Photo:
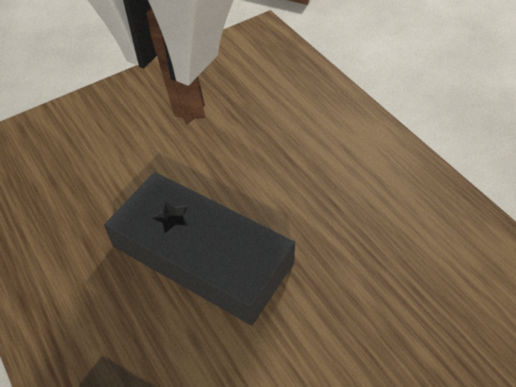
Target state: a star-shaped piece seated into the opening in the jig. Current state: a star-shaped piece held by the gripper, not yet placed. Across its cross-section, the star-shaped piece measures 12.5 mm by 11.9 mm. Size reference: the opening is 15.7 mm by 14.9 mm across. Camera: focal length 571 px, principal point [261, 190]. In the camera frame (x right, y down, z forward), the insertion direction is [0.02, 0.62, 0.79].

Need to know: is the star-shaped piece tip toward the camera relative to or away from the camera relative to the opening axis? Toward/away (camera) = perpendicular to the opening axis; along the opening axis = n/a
away
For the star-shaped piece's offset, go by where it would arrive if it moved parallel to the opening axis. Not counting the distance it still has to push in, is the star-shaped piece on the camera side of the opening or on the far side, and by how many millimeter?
On the far side, 17.4 mm.
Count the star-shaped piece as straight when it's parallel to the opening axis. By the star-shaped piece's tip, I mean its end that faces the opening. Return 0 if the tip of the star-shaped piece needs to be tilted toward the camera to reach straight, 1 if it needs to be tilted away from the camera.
1
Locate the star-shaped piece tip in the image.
[191, 113]
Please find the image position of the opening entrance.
[171, 216]
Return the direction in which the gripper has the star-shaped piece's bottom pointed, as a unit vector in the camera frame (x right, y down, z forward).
[0.10, 0.66, 0.74]
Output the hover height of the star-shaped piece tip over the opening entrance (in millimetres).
37.5 mm
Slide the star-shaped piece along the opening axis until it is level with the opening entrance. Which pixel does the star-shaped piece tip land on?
[201, 176]
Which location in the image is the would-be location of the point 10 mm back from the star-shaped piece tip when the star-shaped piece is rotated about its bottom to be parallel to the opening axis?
[188, 93]
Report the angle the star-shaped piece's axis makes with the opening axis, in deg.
6°
